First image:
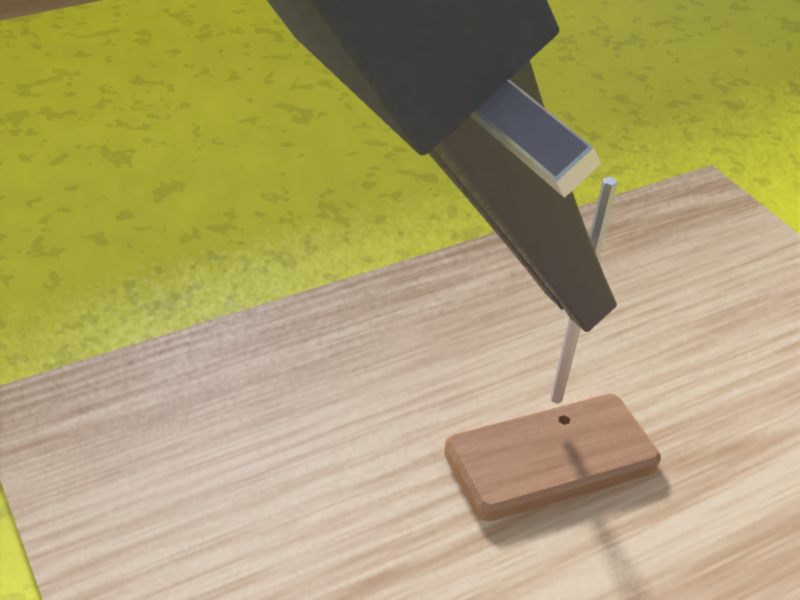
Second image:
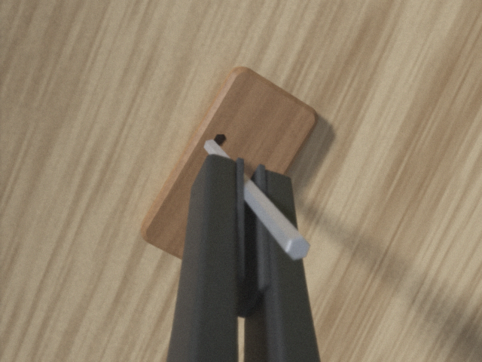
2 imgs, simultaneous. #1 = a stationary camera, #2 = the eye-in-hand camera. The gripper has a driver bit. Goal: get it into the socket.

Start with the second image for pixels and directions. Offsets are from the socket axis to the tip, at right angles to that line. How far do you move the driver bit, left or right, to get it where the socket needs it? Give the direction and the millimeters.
3.7 mm right
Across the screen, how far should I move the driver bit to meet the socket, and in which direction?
3.7 mm to the right
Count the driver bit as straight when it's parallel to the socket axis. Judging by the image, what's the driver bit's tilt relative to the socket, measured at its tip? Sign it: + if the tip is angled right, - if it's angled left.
-2°
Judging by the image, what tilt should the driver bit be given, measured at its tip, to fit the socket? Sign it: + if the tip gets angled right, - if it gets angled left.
2°
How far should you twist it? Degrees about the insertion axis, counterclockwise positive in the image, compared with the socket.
-12
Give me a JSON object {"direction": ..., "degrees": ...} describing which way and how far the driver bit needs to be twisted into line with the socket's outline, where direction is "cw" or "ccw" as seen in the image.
{"direction": "cw", "degrees": 12}
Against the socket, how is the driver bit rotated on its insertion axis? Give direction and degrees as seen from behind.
Anticlockwise 12°
